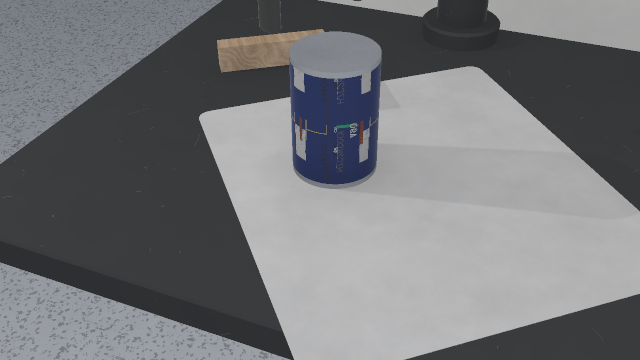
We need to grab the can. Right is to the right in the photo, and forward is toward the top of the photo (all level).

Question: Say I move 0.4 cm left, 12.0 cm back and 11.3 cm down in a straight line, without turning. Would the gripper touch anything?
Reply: Yes
